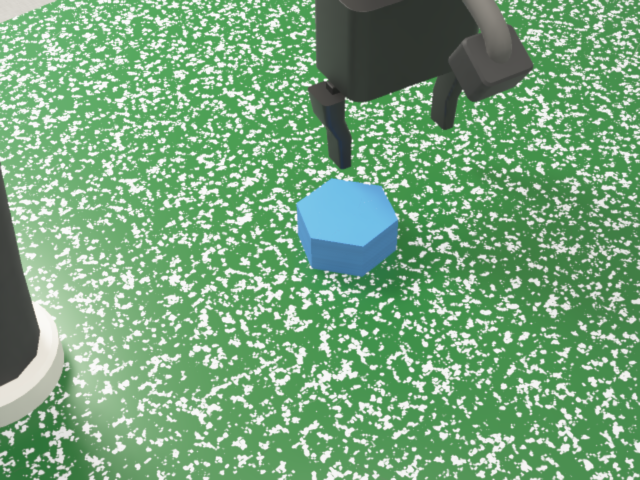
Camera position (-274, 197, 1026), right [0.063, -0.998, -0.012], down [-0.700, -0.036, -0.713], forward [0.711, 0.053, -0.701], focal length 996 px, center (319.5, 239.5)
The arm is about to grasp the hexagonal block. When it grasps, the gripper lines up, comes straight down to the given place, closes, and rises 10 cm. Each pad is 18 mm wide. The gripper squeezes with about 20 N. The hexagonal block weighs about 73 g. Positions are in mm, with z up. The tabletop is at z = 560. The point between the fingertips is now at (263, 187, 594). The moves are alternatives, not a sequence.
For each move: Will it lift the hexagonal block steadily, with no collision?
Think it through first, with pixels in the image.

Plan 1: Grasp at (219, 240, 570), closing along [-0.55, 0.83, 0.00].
Open fingertips: (261, 227) and (357, 189)
Their height above the table: 10 mm
Way in: clear.
The fingers overlap it by 18 mm from their tips.
They meet a corner or a slope.
That's too steep for friction to hold.
Answer: No

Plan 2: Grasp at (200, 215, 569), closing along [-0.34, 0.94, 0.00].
Open fingertips: (291, 241) and (398, 218)
Their height above the table: 9 mm
Way in: clear.
The fingers overlap it by 18 mm from their tips.
Width at the pads: 58 mm
Once gripped, the pads press on it head-on.
Weight: about 73 g
Center of mass: (346, 226), 2 mm horizontally from the middle of where it's gripped
The pads can hold that.
Answer: Yes
